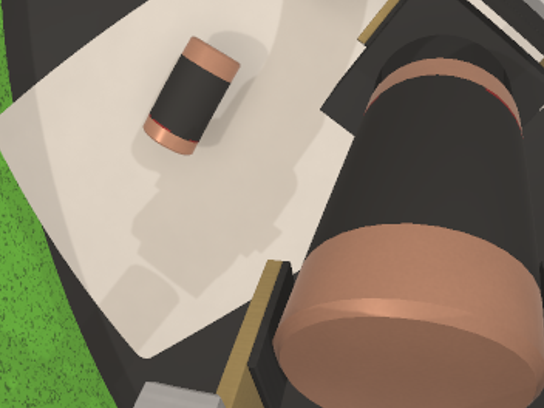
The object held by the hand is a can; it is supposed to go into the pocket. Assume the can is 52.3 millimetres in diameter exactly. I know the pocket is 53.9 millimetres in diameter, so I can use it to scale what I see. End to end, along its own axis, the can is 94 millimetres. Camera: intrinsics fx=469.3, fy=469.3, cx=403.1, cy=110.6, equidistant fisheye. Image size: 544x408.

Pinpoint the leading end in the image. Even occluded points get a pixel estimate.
(442, 127)

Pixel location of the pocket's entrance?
(442, 103)

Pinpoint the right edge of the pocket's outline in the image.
(512, 104)

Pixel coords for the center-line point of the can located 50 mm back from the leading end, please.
(428, 231)

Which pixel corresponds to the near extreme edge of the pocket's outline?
(443, 34)

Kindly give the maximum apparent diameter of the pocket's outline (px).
140 px

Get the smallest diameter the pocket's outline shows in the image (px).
130 px

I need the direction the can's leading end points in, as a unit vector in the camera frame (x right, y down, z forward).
[0.14, -0.49, 0.86]

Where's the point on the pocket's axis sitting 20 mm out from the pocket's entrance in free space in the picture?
(442, 124)

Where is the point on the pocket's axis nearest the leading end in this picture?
(442, 127)

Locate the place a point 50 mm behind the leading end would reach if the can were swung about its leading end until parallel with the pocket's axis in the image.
(441, 210)

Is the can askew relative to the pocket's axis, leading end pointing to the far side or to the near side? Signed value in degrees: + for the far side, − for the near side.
-8

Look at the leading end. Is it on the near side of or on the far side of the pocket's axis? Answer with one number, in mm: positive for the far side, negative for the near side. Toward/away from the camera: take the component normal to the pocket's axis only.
-0.1

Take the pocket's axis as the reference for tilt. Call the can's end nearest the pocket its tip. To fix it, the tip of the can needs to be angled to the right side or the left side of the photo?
It needs to be angled to the left side.

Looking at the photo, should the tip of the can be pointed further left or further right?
It should be pointed further left.

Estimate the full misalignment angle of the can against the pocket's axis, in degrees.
9°
